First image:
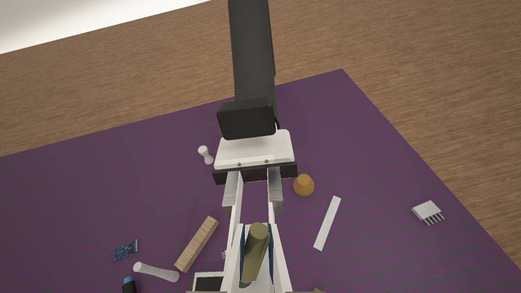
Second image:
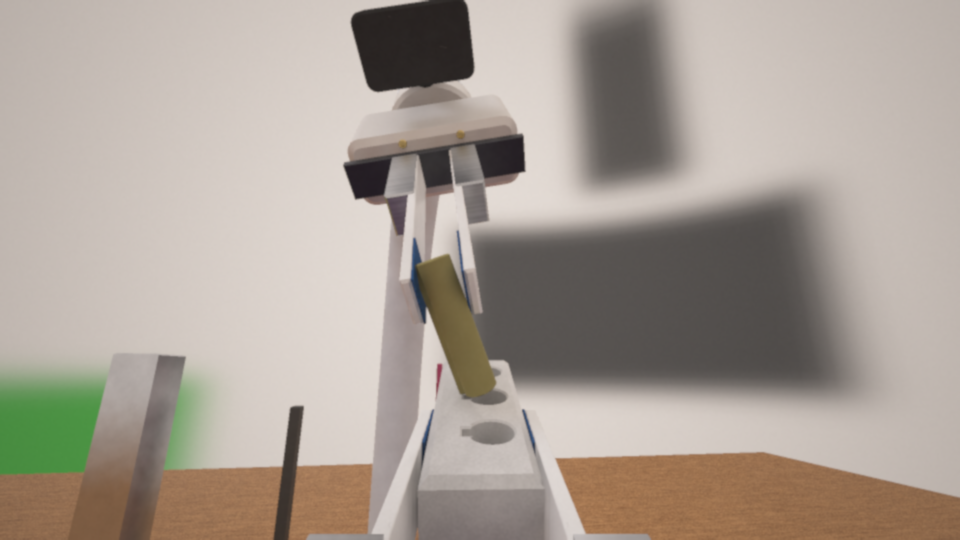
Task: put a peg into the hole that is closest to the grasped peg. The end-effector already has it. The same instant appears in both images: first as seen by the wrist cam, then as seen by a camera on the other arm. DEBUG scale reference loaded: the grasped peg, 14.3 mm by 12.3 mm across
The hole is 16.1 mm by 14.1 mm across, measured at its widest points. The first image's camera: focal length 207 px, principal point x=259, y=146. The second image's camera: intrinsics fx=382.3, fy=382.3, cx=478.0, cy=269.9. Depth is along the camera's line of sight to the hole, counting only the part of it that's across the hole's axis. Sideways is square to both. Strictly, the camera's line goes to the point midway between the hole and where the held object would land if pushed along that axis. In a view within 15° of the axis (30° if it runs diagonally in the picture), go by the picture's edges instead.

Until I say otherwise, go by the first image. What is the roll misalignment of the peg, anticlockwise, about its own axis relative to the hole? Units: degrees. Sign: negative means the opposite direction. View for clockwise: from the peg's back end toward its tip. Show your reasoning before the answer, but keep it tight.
Across its tip, its midline runs from x=237, y=271 to x=254, y=278
Matched to the hole, that would run from x=236, y=273 to x=254, y=275
So it's rolled about 16° clockwise
So: -16

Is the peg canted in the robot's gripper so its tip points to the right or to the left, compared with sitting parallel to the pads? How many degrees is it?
Left, 10 degrees
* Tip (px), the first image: x=245, y=274
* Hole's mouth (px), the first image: x=243, y=277
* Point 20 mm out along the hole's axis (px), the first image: x=237, y=262
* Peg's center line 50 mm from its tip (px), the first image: x=258, y=231
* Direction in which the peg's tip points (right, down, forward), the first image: [-0.19, 0.85, 0.50]
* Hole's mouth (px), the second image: x=487, y=395
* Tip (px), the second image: x=481, y=388
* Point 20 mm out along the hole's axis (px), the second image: x=488, y=343
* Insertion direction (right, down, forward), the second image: [0.00, 1.00, 0.10]
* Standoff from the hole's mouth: 2.7 mm
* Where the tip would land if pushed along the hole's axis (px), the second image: x=481, y=396
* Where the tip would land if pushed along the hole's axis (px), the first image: x=246, y=276

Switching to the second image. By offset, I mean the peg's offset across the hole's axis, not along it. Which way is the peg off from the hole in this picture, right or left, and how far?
Left, 2.4 mm

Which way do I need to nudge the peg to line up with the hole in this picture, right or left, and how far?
Right, 2.4 mm
